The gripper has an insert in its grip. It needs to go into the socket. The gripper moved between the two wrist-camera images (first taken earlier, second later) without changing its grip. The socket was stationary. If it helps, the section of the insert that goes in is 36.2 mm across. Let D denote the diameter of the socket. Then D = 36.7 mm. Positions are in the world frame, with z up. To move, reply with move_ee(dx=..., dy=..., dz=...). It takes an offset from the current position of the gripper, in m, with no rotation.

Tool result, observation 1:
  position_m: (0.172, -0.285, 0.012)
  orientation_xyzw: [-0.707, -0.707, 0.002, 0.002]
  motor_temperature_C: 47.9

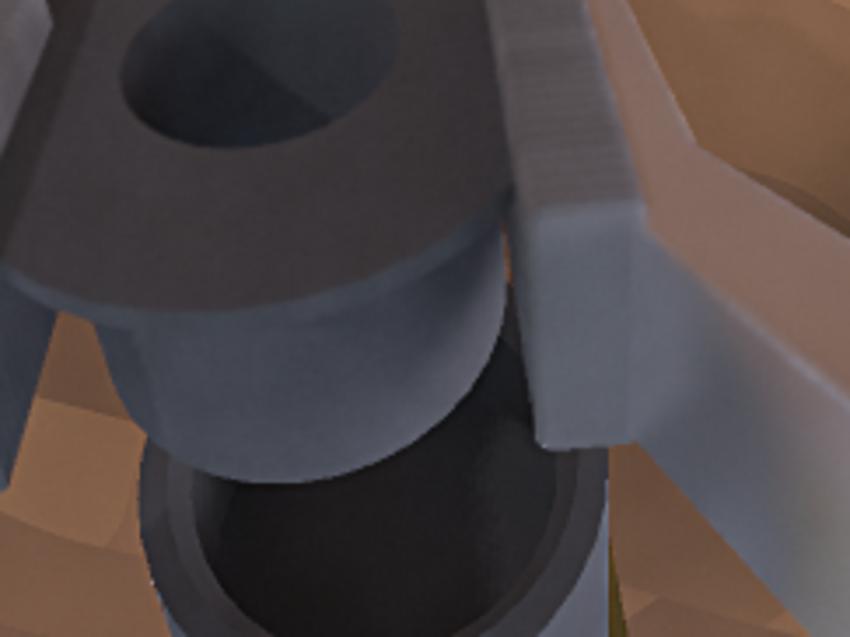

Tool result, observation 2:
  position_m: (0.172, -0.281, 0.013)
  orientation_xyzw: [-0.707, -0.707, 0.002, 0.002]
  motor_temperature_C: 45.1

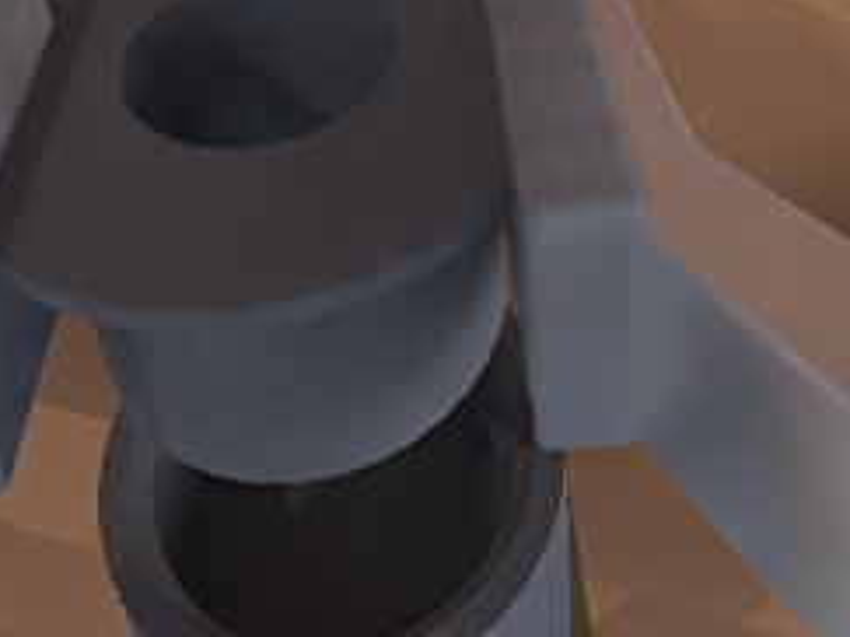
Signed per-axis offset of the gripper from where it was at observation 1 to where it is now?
(0.000, 0.004, 0.001)
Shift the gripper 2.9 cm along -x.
move_ee(dx=-0.029, dy=0.000, dz=0.000)
